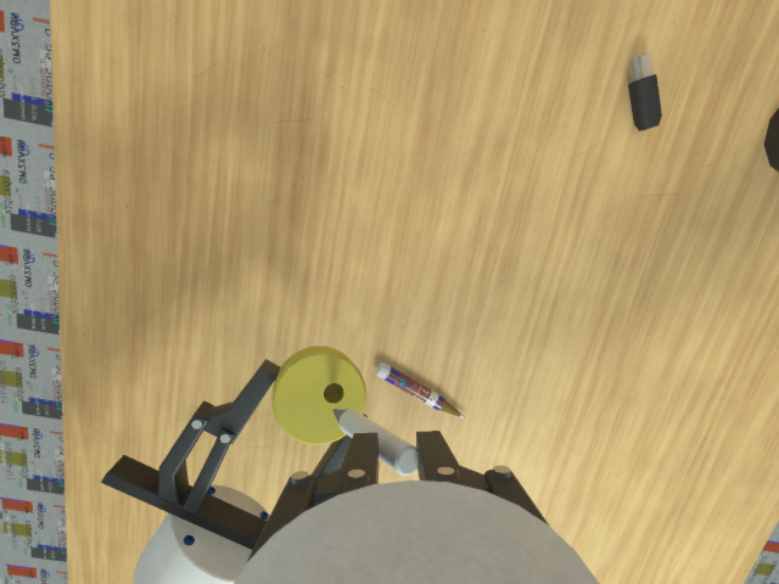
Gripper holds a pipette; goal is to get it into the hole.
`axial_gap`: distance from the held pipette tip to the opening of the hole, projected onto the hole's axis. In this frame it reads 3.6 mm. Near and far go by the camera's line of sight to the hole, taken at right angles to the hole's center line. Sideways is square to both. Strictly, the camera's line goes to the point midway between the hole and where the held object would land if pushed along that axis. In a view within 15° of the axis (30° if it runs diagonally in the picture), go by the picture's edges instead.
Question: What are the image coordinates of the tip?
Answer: x=334, y=410
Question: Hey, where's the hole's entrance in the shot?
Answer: x=333, y=393
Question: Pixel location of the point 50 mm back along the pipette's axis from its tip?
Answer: x=385, y=445
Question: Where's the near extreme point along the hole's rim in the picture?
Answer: x=330, y=384
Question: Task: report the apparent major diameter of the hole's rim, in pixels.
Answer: 21 px
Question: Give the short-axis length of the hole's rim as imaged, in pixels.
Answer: 19 px
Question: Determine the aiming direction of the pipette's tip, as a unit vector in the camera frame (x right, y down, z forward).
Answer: [-0.50, 0.00, 0.86]
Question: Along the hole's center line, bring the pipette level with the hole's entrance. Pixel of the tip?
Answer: x=334, y=408
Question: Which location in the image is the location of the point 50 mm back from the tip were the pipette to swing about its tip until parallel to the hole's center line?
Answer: x=349, y=451
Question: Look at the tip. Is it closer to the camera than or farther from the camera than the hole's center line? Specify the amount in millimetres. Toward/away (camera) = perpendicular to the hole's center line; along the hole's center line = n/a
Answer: Farther, 7 mm
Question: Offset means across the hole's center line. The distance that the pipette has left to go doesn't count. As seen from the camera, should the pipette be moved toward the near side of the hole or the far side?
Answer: near
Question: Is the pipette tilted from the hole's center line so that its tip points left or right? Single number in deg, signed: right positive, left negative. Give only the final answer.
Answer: -15
